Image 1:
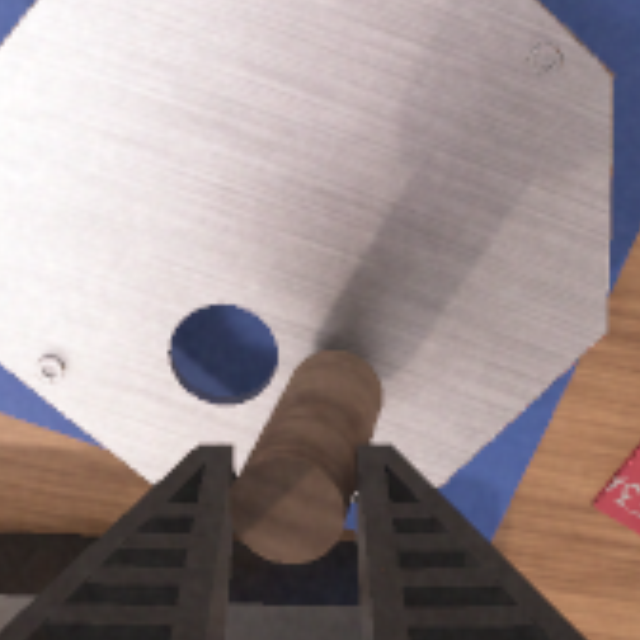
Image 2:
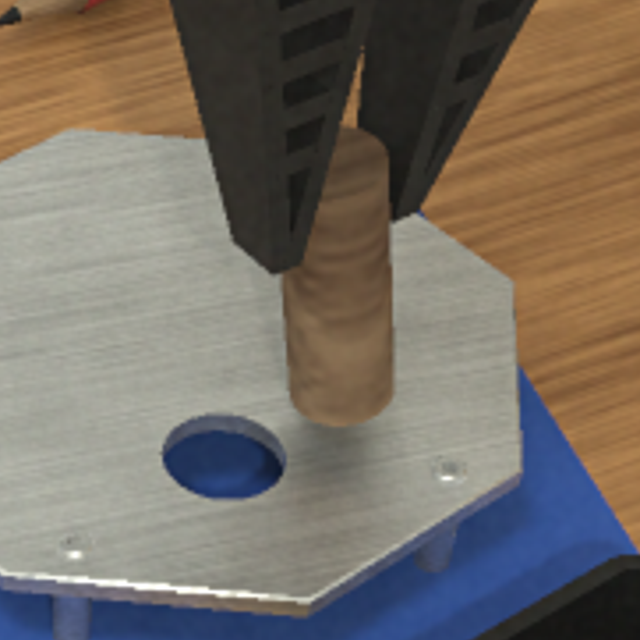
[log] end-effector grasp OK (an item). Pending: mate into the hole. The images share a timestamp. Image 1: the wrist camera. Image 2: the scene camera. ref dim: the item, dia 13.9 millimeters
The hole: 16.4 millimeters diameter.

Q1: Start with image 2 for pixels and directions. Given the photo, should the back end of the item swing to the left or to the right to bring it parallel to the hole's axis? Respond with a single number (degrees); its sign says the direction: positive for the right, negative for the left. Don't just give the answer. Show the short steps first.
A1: Tip at x=341, y=388
30 mm back along its center line: x=333, y=212
If it were straight, that would be at x=369, y=206
The difference has a component of 35.3 px to the left
At about 8.16 px/mm, that's 35.3 / 8.16 = 4.3 mm
Its back end leans asin(4.3 / 30) = 8° that way, so its tip points to the right
So: 8

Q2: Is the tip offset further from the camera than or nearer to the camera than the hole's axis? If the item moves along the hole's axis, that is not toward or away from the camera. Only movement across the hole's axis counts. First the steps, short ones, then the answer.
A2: Image 2: tip at x=341, y=388, hole at x=223, y=456
Image 1: tip at x=335, y=395, hole at x=223, y=355
Let g be the gap along the axis, d the offset away from image 2's camera, and s the offset to the right in image 2
s ≈ 14.2 mm
In image 2 it looks 10.4 mm out along the axis: 0.73 g + 0.69 d - 0.02 s = 10.4
In image 1 it looks 1.7 mm out along the axis: 0.41 g - 0.78 d + 0.47 s = 1.7
Solving: g = 5.8 mm, d = 9.4 mm
So: Further
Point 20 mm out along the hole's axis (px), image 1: x=208, y=415
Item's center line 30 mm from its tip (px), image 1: x=298, y=483
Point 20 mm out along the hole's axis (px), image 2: x=236, y=340
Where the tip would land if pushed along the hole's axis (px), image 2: x=337, y=421
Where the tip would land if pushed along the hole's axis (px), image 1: x=336, y=378

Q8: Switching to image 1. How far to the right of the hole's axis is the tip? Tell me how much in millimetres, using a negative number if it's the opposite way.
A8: 17.0

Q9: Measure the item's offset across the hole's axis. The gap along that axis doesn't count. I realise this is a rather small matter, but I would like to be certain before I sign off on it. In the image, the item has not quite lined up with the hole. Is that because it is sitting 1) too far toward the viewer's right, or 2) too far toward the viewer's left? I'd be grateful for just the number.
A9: 1
